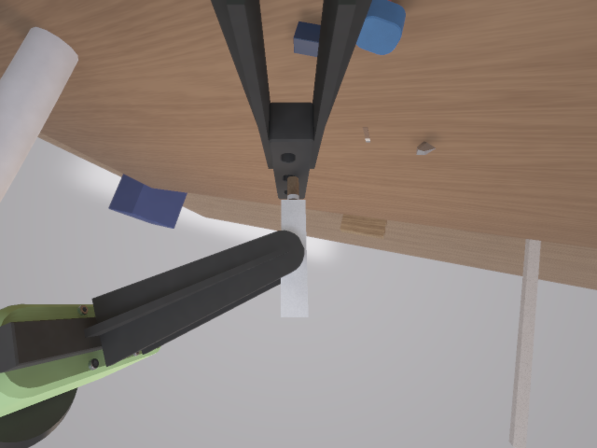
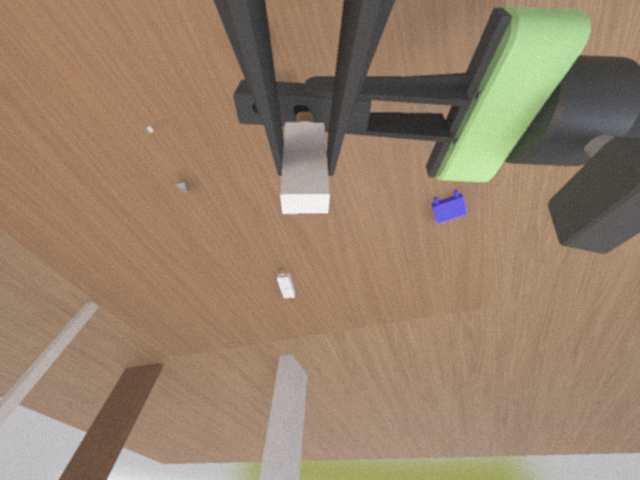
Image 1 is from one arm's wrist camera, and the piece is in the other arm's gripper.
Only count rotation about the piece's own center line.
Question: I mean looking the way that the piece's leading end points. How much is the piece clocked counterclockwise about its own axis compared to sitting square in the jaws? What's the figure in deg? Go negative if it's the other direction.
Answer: 0.0
